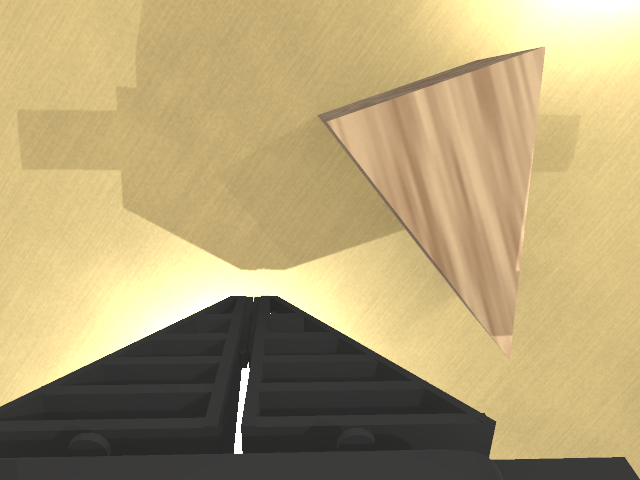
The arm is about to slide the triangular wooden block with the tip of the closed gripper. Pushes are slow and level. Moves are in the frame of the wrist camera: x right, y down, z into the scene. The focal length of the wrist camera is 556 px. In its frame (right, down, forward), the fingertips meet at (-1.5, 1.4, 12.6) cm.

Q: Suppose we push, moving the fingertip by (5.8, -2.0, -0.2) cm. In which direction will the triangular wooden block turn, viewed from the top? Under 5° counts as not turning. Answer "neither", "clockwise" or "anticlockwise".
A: anticlockwise
